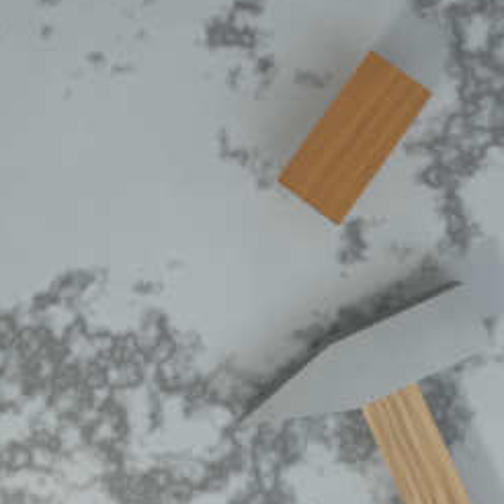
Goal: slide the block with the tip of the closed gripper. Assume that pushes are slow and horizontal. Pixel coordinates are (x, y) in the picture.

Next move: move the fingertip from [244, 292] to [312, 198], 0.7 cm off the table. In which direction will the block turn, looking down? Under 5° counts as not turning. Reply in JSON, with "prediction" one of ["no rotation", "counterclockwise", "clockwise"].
{"prediction": "no rotation"}
